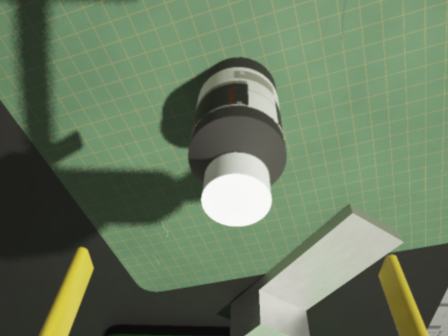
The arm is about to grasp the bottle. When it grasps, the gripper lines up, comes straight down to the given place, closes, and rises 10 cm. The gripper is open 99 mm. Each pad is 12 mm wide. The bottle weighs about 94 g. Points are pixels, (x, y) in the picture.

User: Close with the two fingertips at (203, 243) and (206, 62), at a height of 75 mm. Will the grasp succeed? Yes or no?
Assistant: No
